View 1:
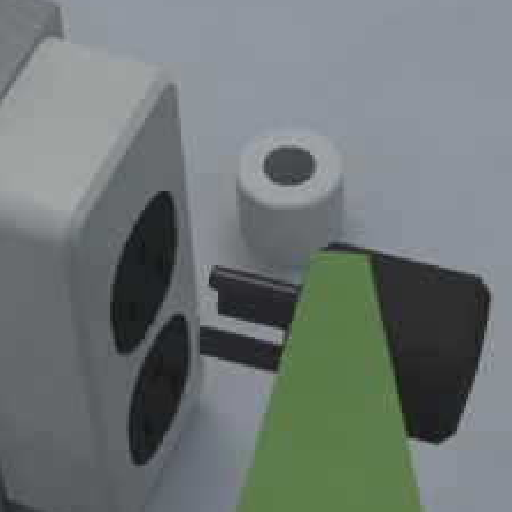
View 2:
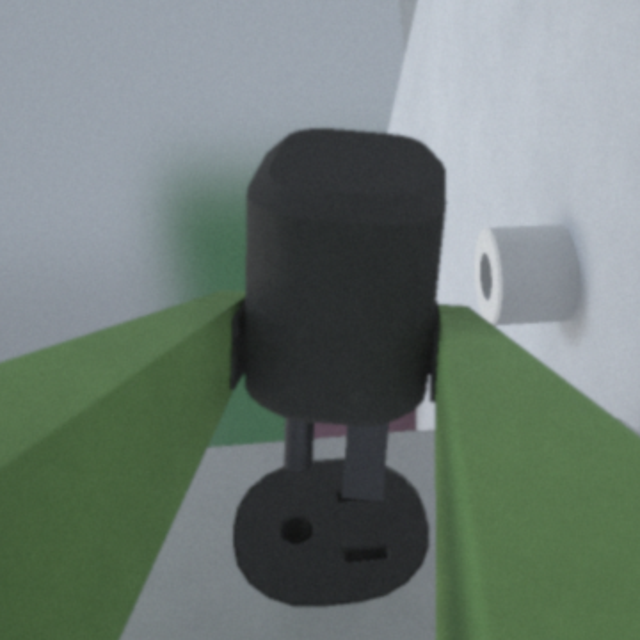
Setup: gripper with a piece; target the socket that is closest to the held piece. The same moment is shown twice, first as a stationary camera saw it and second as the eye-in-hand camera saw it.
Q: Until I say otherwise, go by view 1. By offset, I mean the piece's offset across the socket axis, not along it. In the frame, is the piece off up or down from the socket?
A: down
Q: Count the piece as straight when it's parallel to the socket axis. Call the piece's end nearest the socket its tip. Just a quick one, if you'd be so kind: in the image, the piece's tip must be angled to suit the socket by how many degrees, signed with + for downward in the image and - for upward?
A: -3°
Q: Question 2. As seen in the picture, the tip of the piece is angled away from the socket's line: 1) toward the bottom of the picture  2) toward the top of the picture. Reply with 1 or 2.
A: 1
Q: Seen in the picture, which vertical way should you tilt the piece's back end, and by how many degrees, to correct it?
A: Down, 3°
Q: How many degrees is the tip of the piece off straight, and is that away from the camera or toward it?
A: 6°, toward the camera
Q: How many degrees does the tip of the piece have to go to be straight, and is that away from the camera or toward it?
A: 6°, away from the camera
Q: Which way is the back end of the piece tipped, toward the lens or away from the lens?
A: Away from the lens
